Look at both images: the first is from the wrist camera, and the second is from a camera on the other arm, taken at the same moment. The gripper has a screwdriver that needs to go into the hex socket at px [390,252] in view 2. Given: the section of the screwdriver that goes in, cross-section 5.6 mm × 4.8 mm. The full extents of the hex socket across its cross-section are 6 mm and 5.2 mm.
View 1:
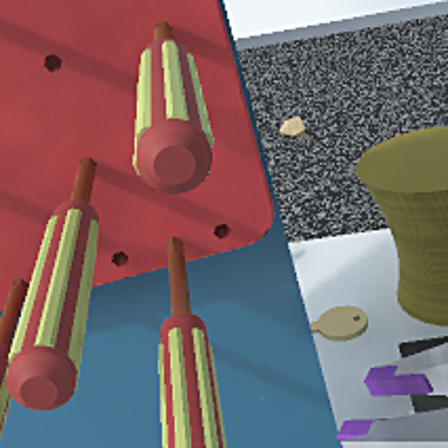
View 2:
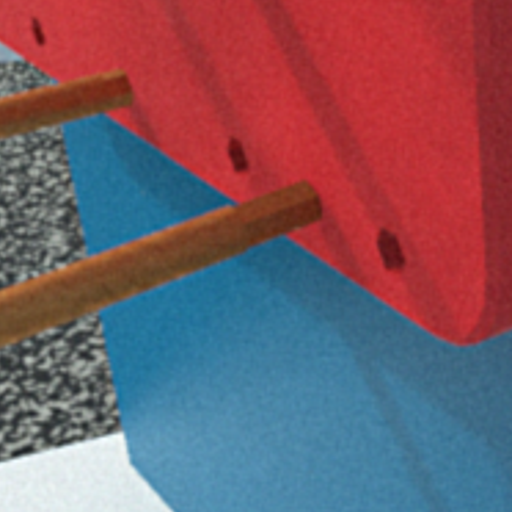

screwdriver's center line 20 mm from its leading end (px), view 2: [154, 260]
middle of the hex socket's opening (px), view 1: [222, 231]
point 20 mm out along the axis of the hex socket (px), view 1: [228, 260]
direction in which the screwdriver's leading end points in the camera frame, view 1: [-0.03, -0.35, 0.93]
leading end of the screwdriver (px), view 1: [174, 242]
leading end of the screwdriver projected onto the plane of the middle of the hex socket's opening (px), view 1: [174, 242]
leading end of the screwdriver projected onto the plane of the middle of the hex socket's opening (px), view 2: [314, 199]
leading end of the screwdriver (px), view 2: [312, 200]
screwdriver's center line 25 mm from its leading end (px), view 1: [178, 284]

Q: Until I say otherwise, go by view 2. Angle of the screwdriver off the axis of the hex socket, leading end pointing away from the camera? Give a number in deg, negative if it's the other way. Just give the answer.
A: -1

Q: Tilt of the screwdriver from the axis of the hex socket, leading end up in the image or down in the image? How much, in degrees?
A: 3° up
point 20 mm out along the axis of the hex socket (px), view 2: [223, 311]

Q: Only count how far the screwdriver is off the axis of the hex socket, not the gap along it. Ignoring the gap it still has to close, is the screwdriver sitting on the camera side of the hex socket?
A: No

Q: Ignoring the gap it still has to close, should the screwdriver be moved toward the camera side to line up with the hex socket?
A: Yes
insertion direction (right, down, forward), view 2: [0.81, -0.31, 0.50]

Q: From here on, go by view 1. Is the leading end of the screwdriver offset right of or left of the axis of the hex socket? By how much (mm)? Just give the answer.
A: 16.3 mm left

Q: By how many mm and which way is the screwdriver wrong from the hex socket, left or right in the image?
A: 16.3 mm left

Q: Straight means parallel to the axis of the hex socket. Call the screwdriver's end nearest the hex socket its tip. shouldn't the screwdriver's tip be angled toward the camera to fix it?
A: no
